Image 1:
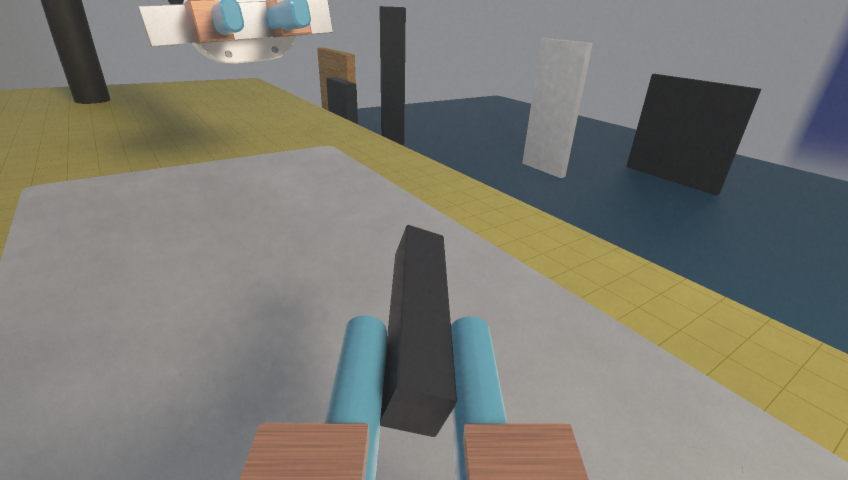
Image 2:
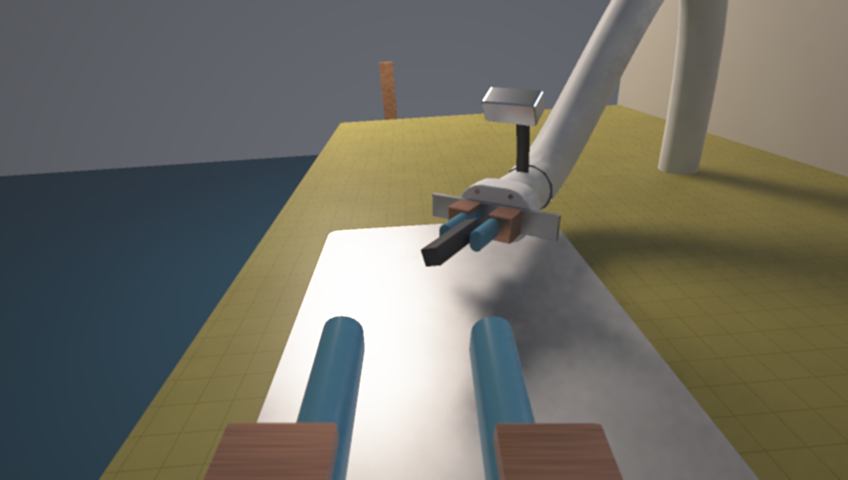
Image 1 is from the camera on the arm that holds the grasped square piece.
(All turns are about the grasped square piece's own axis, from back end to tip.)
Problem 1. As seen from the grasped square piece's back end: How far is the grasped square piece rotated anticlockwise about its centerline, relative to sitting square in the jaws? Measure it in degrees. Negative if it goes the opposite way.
-19
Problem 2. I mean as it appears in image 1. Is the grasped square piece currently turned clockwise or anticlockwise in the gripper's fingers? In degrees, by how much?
Clockwise, 19°
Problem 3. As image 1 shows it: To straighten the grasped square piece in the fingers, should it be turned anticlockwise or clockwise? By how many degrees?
Anticlockwise, 19°
